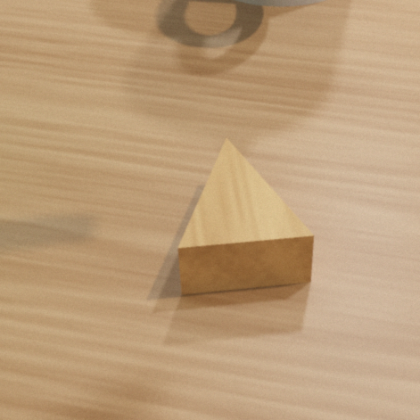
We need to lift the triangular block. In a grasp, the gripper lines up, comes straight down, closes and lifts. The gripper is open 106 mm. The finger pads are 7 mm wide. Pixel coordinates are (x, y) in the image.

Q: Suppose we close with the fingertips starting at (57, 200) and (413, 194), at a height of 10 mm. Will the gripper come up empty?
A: No
